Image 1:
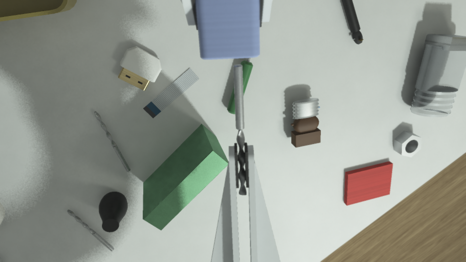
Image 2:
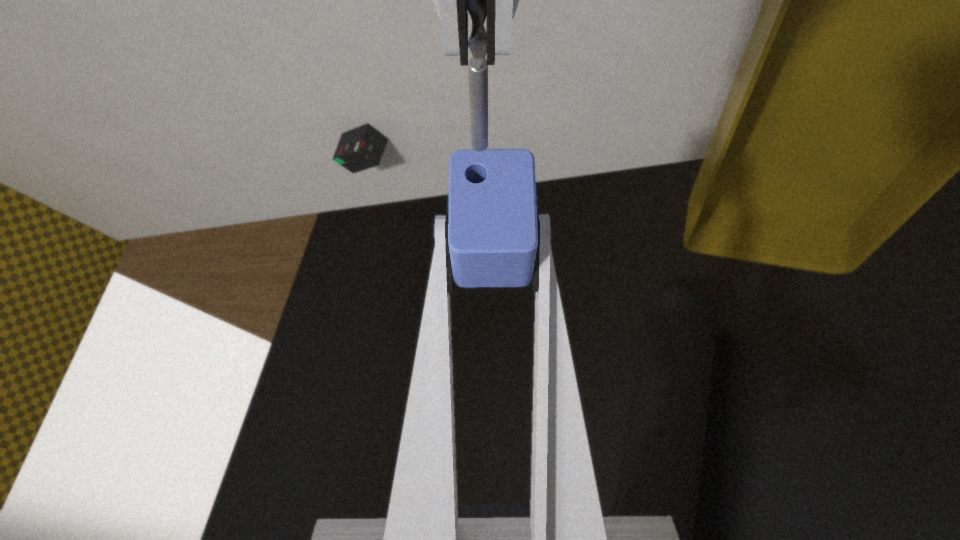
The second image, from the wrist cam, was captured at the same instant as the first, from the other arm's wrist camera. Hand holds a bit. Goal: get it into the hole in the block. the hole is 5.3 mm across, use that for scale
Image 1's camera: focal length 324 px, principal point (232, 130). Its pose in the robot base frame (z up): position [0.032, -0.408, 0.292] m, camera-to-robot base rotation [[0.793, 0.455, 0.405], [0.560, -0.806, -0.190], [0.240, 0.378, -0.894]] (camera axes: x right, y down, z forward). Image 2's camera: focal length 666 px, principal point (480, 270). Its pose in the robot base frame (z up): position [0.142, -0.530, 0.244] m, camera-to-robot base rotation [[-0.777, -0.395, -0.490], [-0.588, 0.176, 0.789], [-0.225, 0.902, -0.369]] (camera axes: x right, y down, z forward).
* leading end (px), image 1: (237, 65)
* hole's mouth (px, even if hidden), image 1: (239, 48)
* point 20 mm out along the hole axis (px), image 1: (241, 96)
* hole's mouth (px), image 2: (476, 173)
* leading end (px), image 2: (479, 145)
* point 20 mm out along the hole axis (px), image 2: (474, 125)
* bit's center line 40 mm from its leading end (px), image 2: (477, 23)
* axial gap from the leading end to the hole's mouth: 0.0072 m
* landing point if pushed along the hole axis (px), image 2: (480, 161)
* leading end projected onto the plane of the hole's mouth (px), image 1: (237, 47)
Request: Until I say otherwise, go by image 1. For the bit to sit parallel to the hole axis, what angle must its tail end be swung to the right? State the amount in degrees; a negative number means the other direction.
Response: 0
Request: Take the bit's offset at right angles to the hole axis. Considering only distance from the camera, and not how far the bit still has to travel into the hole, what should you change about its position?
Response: Move it closer to the camera
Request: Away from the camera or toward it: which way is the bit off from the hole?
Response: away
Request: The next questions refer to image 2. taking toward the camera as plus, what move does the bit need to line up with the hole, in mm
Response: +3.3 mm
